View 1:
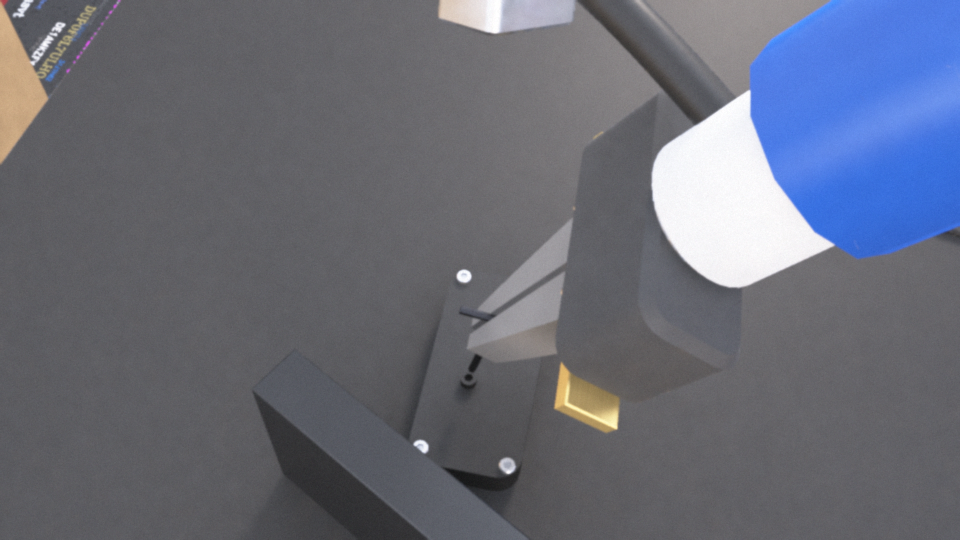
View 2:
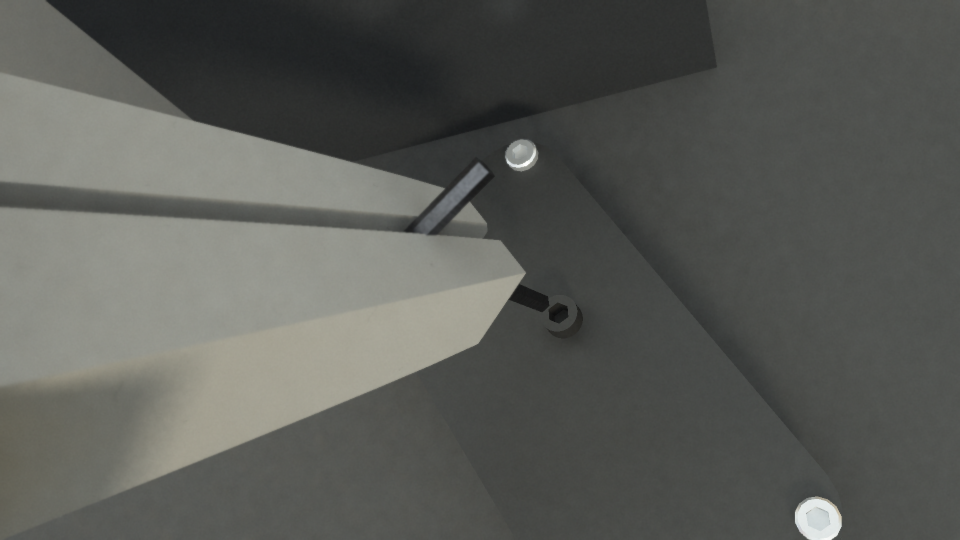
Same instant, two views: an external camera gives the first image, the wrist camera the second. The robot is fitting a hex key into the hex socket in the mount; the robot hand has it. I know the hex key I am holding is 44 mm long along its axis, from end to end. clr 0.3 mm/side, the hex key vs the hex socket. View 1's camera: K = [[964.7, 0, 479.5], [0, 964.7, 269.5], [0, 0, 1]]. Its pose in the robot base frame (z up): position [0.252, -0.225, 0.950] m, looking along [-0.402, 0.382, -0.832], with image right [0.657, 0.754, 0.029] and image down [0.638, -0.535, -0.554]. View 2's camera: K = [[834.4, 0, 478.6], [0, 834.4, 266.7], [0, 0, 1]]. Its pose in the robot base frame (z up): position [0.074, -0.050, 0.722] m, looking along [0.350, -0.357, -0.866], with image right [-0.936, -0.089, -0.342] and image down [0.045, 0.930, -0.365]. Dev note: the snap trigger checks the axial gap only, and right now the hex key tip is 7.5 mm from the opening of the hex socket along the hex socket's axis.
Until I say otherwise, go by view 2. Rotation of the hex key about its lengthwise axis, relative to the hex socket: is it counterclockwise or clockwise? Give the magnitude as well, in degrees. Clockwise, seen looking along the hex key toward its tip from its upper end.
counterclockwise, 2°

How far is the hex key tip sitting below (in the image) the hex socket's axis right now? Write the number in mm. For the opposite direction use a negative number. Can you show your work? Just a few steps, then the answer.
Tip at x=541, y=303, hex socket at x=558, y=313
Gap along the axis ≈ 7.5 mm
Pushed straight in, it lands at x=553, y=316
Its miss has a component of 3.3 px down in the image
Scale that way ≈ 5.25 px/mm
Offset = 3.3 / 5.25 = 0.6 mm
Answer: 0.6

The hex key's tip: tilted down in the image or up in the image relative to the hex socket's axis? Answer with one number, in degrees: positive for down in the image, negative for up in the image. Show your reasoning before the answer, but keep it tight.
Tip at x=541, y=303
10 mm back along its center line: x=515, y=292
If it were straight, that would be at x=524, y=282
The difference has a component of 8.1 px down in the image
At about 5.76 px/mm, that's 8.1 / 5.76 = 1.4 mm
Its upper end leans asin(1.4 / 10) = 8° that way, so its tip points up in the image
Answer: -8

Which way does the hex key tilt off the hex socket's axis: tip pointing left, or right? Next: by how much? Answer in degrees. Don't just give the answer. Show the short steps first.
Tip at x=541, y=303
10 mm back along its center line: x=515, y=292
If it were straight, that would be at x=524, y=282
The difference has a component of 9.2 px left
At about 5.96 px/mm, that's 9.2 / 5.96 = 1.5 mm
Its upper end leans asin(1.5 / 10) = 9° that way, so its tip points right
Answer: right, 9°
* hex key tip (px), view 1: x=471, y=369
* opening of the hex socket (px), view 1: x=468, y=377
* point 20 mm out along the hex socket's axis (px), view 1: x=469, y=354
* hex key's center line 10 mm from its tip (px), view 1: x=477, y=358
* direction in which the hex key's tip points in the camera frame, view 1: [-0.24, 0.54, 0.81]
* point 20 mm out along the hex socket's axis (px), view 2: x=525, y=273
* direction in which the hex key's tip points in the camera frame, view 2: [0.48, 0.21, 0.85]
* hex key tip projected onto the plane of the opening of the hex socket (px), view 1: x=471, y=378
